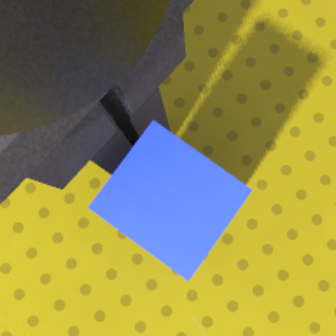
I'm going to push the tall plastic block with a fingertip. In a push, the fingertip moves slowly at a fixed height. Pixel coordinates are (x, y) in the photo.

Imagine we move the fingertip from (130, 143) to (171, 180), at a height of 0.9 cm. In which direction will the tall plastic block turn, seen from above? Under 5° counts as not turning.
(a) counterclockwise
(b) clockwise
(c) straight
b
